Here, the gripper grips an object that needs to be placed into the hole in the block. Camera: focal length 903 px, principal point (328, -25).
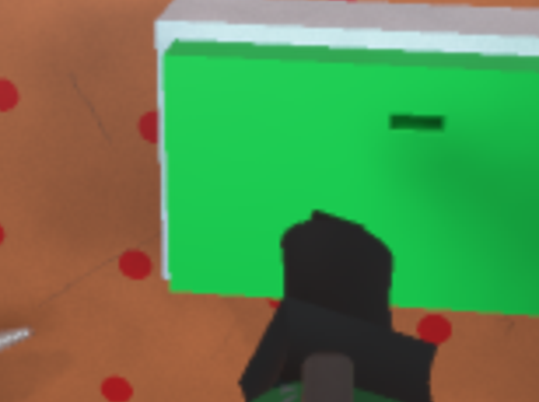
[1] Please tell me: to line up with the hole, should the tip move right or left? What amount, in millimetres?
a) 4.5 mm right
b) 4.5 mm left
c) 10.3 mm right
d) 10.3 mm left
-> c

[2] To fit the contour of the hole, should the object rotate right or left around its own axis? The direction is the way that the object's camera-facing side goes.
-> left

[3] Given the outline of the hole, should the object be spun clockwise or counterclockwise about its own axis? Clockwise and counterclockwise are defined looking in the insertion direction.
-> counterclockwise

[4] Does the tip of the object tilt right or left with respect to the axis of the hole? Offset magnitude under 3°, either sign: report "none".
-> left

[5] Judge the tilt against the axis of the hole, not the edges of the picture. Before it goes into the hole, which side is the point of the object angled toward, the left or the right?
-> It's angled toward the left.

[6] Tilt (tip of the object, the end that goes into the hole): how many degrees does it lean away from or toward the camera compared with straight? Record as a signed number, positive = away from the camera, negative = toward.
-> -10°

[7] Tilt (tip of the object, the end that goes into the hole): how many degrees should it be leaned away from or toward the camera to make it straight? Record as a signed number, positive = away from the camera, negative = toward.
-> 10°

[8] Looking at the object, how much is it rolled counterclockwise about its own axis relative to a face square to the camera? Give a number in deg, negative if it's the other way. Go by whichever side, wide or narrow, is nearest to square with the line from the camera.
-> -23

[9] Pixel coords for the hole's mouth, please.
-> (416, 124)

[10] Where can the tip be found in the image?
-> (337, 221)

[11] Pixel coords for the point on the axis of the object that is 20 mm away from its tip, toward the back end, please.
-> (337, 345)

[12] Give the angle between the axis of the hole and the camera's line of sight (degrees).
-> 24°

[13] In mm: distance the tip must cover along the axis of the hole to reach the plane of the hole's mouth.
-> 30.4 mm

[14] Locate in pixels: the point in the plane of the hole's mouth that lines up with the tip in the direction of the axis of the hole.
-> (351, 123)

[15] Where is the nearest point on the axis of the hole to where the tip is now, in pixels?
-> (419, 223)
